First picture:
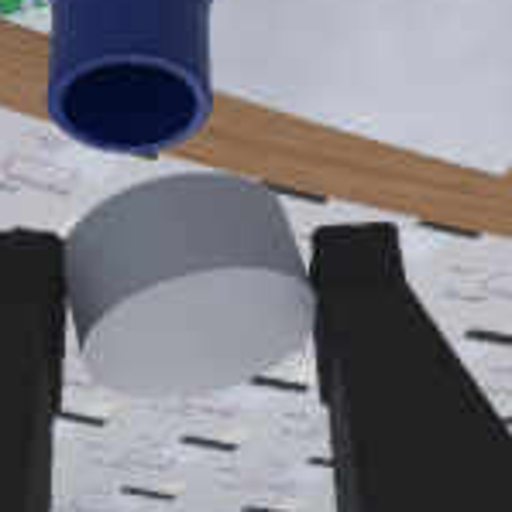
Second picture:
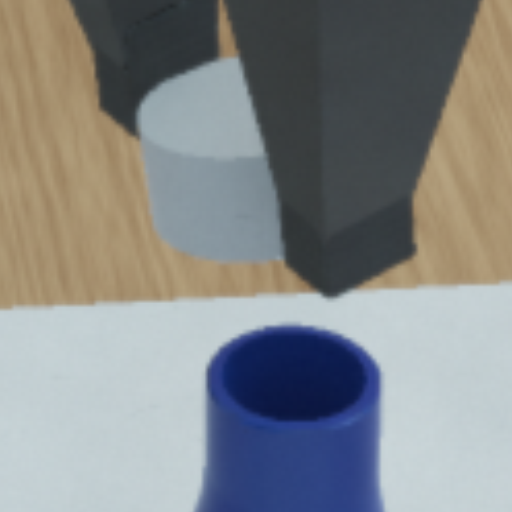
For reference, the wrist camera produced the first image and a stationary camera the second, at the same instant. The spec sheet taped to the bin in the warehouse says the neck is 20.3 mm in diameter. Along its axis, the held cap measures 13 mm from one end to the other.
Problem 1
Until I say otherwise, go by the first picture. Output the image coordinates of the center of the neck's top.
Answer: [129, 106]

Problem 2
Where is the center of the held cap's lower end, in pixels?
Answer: [174, 242]

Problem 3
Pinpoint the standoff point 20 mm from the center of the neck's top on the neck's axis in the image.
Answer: [127, 238]

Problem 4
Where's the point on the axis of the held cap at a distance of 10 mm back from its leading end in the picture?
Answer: [194, 312]

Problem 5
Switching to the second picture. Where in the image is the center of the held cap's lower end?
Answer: [265, 208]

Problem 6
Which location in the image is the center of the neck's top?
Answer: [293, 376]

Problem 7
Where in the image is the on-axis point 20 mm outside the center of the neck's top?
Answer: [297, 236]

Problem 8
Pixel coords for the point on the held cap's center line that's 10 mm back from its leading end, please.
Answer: [254, 131]

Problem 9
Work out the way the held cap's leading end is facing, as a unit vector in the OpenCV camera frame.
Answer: [0.17, 0.91, 0.37]

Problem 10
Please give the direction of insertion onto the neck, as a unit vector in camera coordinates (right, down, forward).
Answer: [0.05, 0.85, 0.53]

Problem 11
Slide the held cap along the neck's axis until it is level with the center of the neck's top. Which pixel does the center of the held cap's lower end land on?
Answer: [262, 354]

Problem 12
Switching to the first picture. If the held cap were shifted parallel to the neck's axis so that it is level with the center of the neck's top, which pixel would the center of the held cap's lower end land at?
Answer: [172, 102]

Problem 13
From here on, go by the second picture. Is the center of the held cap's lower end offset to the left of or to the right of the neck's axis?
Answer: Left

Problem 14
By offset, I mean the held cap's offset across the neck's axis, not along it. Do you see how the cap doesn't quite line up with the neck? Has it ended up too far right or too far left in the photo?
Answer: It's ended up too far left.

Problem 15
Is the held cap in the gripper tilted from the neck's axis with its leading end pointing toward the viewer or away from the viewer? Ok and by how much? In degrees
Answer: 8 deg toward

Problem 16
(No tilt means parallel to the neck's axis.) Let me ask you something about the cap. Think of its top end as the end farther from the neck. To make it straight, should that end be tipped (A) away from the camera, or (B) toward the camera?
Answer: B

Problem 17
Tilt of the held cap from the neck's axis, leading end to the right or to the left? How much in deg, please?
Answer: 8 deg right

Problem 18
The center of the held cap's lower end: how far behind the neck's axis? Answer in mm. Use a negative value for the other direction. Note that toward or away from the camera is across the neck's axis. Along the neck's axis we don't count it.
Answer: 4

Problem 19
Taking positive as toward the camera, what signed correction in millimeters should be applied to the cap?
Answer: +4 mm
